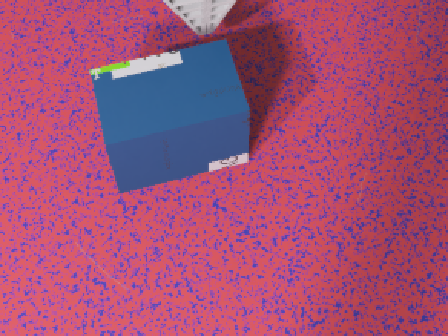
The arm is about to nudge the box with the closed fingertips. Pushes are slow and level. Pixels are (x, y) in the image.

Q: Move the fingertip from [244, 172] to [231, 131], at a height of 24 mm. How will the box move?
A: It slides, and turns counterclockwise by about 20° (seen from above).
